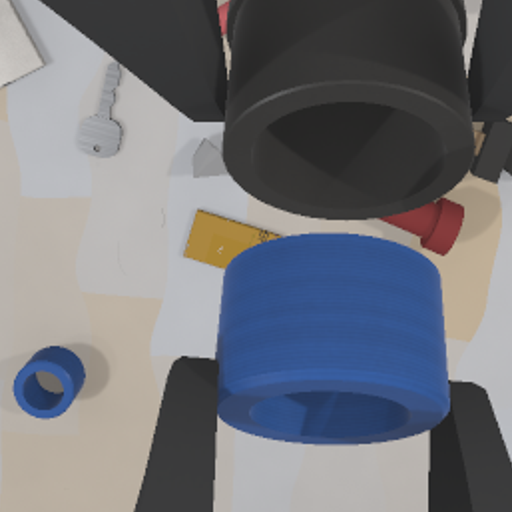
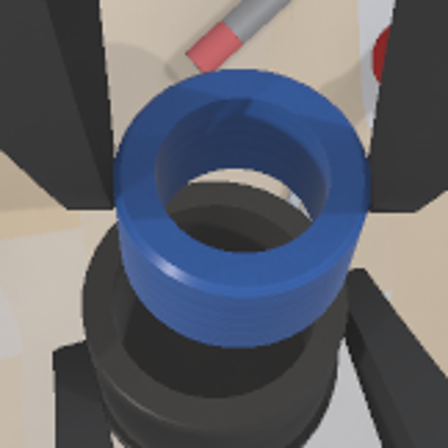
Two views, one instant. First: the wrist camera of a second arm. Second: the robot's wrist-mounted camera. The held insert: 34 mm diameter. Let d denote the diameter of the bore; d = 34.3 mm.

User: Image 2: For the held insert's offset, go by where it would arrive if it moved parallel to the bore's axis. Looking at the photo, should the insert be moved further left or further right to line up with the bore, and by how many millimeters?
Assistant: Further left, 2.9 mm
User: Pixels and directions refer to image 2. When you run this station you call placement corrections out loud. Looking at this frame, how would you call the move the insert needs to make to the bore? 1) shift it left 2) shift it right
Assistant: 1
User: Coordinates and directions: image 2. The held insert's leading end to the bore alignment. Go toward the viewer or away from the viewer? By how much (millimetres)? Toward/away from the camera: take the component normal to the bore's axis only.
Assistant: Toward, 0.3 mm
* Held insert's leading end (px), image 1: (332, 283)
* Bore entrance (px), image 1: (348, 160)
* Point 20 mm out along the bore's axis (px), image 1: (350, 266)
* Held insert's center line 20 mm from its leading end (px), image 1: (330, 415)
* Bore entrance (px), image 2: (215, 297)
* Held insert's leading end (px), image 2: (236, 237)
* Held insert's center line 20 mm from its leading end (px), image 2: (242, 172)
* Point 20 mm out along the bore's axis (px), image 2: (216, 247)
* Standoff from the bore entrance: 23.3 mm
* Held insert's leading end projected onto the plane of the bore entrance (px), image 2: (232, 296)
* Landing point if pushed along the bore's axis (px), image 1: (332, 158)
